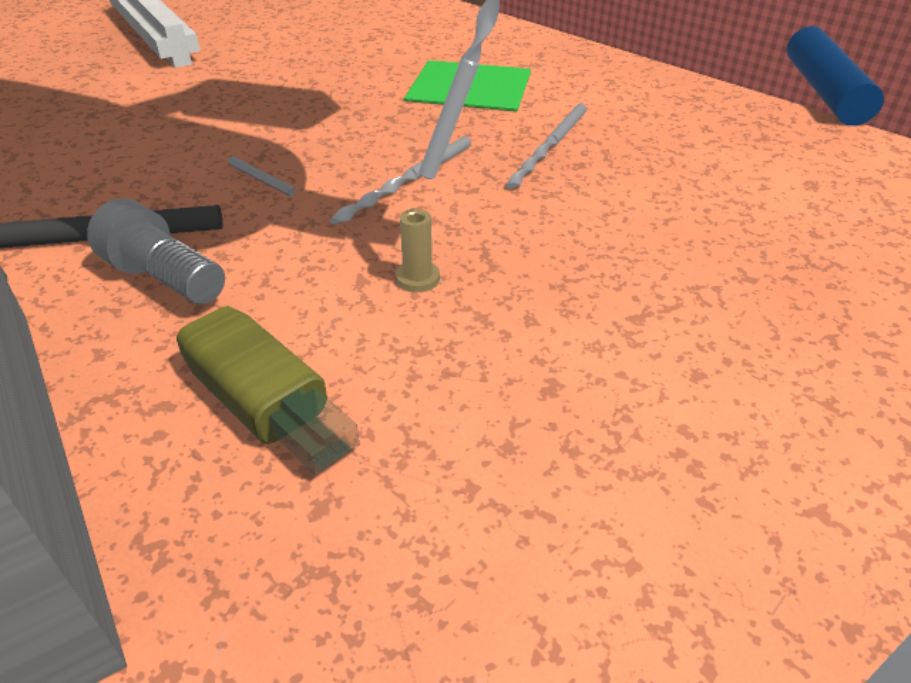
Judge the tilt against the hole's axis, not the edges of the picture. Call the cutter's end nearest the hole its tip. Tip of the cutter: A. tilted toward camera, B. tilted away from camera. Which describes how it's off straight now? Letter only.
A
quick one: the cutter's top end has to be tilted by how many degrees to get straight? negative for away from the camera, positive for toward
+1.7°
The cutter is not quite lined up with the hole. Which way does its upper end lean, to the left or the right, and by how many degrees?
To the right, 20.6°
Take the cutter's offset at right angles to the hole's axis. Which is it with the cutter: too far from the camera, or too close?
Too far from the camera, 1.1 mm.
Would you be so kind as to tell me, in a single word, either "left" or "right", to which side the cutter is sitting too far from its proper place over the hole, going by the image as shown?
right
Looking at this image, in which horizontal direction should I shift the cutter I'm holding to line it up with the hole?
To the left.
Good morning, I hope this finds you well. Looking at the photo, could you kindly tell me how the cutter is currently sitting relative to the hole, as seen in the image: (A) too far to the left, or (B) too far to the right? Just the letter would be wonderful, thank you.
B
